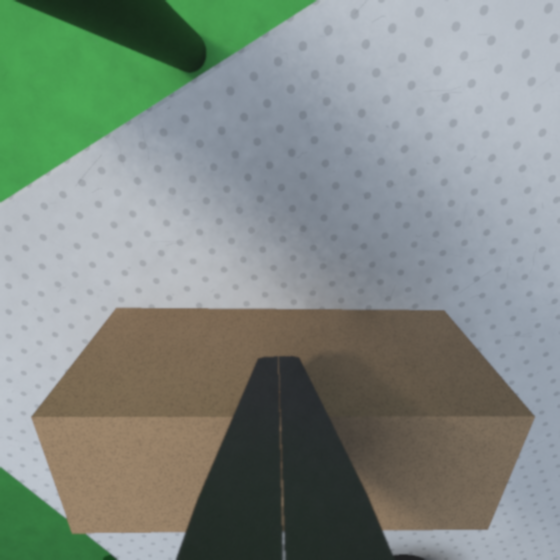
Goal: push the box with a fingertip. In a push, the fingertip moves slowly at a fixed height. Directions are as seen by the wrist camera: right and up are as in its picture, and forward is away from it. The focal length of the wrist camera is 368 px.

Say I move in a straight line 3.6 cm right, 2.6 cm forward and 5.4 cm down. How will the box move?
It slides, and turns clockwise by about 25° (seen from above).

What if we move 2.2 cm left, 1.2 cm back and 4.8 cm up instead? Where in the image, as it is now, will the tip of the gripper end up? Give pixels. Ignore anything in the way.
(217, 233)

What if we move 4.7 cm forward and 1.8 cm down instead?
(278, 374)

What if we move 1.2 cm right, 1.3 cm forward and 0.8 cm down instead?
(307, 371)

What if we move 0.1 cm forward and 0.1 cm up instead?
(278, 357)

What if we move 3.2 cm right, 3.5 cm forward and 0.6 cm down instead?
(345, 356)

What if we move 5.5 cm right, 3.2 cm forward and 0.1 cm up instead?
(394, 343)

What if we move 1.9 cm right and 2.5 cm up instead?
(326, 295)

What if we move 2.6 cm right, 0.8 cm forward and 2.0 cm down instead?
(343, 405)
